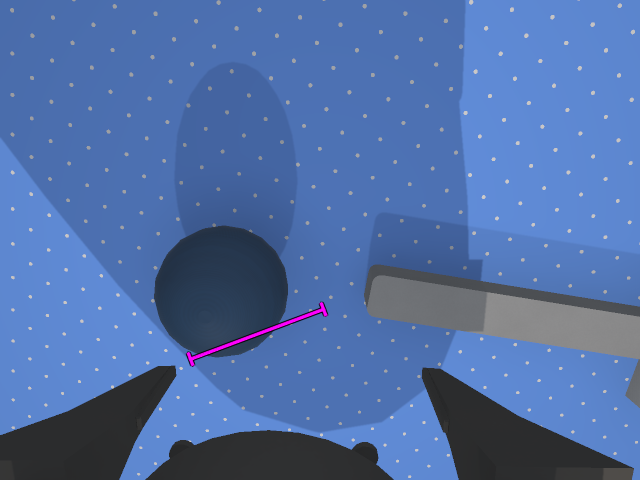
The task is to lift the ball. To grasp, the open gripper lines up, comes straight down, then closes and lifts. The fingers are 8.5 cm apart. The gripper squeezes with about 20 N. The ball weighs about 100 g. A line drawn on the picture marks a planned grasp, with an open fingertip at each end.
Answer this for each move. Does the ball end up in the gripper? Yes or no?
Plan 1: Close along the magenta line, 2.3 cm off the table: No
